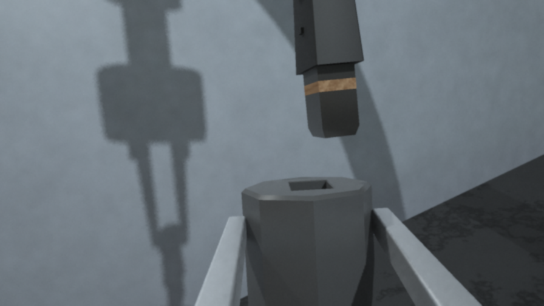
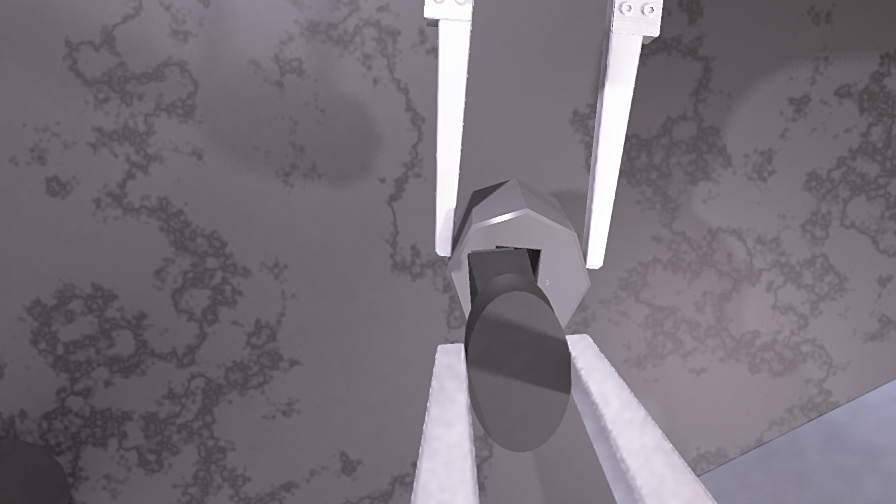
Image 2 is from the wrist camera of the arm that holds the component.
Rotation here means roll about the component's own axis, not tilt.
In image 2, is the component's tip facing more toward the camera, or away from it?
Away
